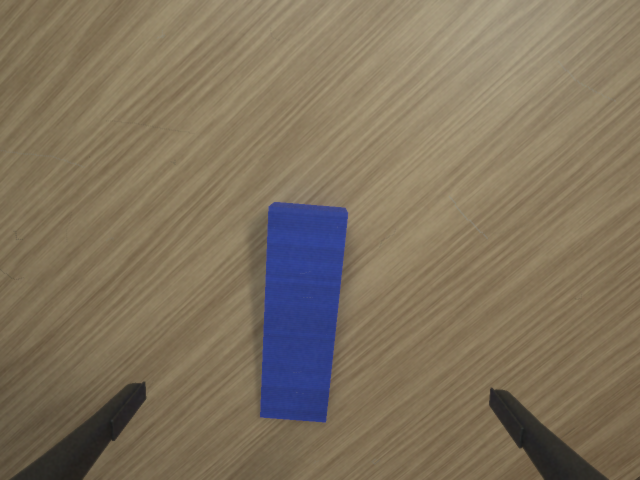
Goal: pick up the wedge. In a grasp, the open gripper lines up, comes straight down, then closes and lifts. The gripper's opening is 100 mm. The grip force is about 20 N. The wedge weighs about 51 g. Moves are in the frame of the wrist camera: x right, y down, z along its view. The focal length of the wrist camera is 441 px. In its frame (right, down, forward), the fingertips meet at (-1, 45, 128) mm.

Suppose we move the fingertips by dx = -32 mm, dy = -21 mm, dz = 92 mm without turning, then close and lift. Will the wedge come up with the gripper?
Yes

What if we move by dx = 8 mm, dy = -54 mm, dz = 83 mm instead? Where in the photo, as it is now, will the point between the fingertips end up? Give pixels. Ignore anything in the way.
(334, 220)

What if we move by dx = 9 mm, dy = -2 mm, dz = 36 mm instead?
(342, 353)

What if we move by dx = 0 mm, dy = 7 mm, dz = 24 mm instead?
(318, 387)
